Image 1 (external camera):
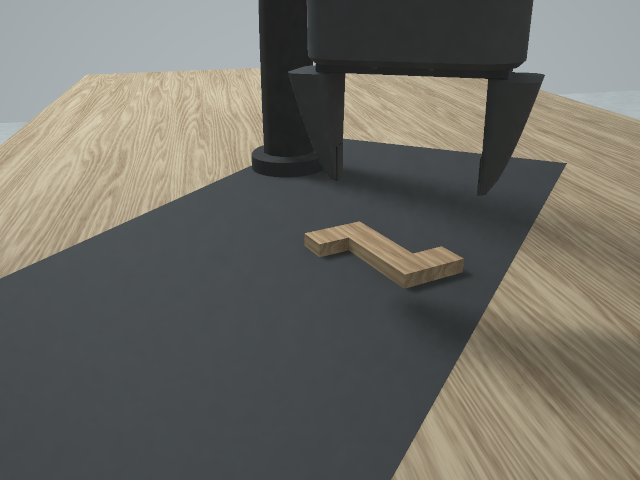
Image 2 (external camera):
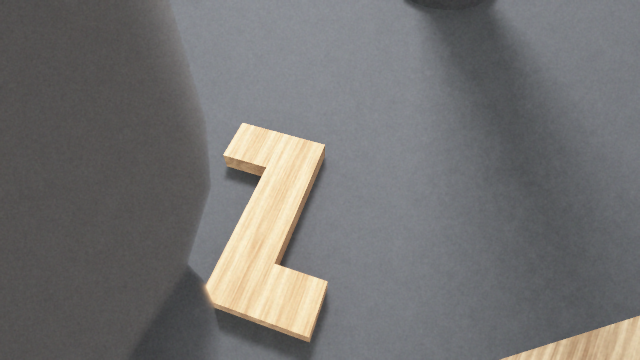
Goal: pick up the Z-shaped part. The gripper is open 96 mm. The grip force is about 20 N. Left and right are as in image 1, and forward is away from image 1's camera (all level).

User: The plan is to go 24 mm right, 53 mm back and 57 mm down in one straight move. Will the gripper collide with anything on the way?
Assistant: No.
